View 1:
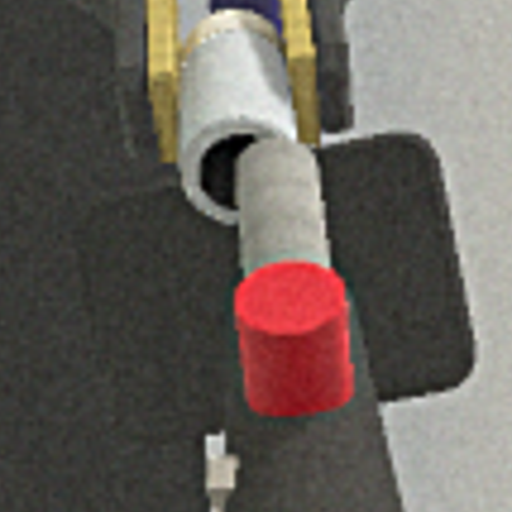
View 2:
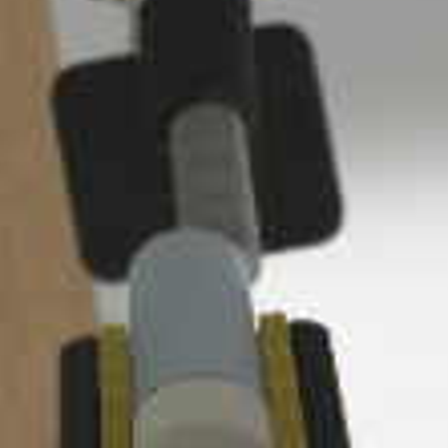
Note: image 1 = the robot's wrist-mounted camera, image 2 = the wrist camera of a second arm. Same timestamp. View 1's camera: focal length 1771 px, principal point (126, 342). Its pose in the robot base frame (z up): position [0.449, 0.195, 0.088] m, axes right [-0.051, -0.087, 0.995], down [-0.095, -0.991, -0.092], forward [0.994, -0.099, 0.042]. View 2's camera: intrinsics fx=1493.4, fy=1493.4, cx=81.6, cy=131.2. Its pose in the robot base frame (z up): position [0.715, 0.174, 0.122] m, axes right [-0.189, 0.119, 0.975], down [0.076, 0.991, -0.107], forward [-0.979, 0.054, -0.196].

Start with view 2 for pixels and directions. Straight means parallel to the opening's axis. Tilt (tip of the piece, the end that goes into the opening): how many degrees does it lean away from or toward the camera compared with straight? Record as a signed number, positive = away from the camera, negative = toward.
12°
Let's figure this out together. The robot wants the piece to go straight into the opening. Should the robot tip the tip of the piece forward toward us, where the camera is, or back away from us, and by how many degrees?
Forward toward us, 12 degrees.
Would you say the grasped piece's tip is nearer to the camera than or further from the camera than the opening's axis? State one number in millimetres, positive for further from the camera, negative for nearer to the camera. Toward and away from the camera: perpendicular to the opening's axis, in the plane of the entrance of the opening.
0.5
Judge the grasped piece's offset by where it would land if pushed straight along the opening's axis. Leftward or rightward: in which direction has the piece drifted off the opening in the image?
Rightward
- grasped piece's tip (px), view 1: (275, 167)
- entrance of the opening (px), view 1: (240, 172)
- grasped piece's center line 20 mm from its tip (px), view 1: (293, 335)
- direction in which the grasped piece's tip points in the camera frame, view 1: [0.00, -0.69, 0.73]
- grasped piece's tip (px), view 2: (223, 272)
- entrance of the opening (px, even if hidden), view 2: (187, 276)
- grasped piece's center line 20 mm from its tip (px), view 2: (205, 116)
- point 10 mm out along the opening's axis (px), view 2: (182, 211)
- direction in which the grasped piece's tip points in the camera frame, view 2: [0.01, 0.65, -0.76]
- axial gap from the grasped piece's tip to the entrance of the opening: 0.8 mm
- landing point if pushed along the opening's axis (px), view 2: (223, 278)
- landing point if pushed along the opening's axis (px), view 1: (275, 163)
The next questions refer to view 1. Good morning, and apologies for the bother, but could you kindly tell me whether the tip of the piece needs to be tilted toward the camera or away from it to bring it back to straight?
Away
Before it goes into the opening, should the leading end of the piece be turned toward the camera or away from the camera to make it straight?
away
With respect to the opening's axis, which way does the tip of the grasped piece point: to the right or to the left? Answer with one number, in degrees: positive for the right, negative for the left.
0
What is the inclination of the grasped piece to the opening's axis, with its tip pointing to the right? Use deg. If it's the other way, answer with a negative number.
0
